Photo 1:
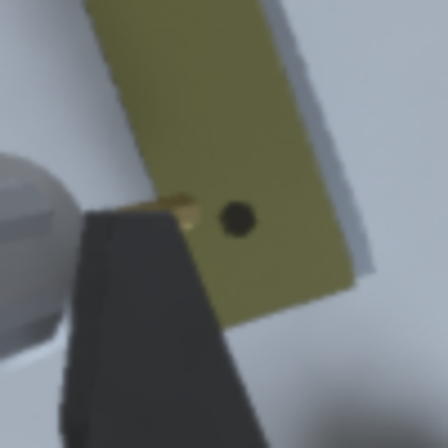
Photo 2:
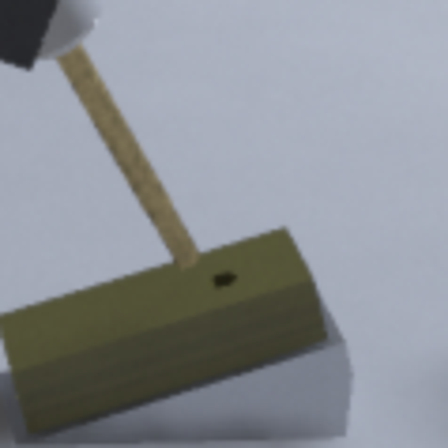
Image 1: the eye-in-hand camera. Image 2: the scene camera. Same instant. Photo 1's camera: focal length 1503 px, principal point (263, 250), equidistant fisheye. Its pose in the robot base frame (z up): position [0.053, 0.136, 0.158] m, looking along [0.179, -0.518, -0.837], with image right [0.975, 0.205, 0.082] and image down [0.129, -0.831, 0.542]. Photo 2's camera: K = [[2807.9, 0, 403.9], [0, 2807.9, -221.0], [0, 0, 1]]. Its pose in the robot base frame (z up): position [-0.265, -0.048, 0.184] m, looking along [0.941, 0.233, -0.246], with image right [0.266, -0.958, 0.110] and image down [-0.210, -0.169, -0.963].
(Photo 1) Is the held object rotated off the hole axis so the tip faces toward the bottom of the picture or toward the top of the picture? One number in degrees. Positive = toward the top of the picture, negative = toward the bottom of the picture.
-9
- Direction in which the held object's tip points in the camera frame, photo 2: [0.36, 0.78, 0.52]
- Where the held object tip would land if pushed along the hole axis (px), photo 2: (199, 301)
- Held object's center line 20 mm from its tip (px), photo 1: (115, 229)
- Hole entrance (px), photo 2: (222, 280)

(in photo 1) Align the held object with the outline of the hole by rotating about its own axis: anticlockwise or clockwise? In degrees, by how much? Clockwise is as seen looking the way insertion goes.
Can't tell exactly from this view: somewhere between 11 deg anticlockwise and 42 deg anticlockwise. A closer look or another angle would help.

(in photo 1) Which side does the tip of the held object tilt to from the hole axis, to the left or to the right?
Right

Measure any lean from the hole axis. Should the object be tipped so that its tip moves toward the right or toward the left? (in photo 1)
Its tip should move toward the left.

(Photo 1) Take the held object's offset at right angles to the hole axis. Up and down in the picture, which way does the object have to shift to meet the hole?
Down
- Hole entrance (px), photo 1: (237, 219)
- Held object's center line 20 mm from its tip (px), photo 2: (128, 155)
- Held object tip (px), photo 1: (185, 211)
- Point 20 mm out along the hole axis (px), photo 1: (229, 272)
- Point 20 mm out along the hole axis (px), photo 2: (191, 151)
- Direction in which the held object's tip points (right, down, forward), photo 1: [0.27, -0.11, 0.96]
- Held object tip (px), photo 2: (188, 259)

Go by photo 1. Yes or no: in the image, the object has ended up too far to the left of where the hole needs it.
Yes
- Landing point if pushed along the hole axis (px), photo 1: (189, 196)

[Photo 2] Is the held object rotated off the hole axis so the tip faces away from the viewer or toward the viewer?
Away

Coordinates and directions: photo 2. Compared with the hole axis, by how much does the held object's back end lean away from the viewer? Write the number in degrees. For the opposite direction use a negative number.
-12

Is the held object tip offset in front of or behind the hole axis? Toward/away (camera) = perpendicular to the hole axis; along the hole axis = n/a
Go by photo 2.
In front

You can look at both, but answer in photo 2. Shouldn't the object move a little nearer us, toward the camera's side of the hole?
No
